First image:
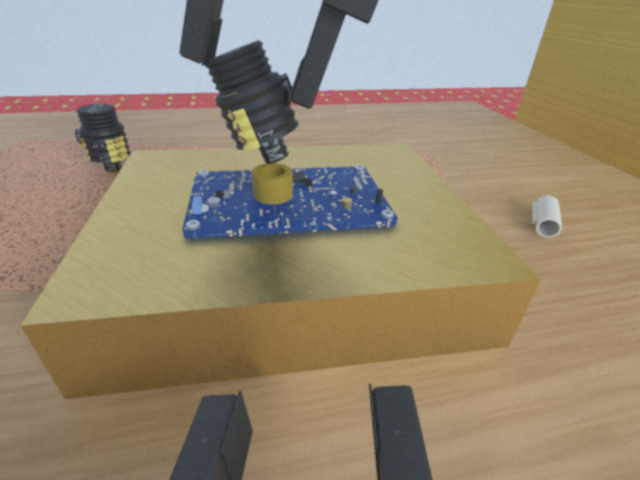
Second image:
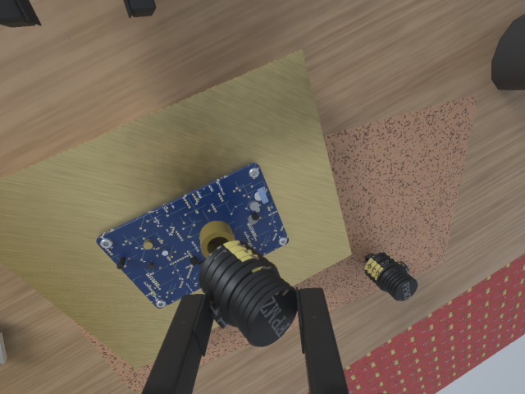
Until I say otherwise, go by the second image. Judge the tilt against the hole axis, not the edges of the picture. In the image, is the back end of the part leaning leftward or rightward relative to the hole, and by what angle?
Rightward, 21°
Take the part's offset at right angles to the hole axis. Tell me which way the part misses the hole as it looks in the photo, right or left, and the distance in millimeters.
Left, 2.1 millimeters
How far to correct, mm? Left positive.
-2.1 mm
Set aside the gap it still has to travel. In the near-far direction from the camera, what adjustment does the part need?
Move it nearer the camera.
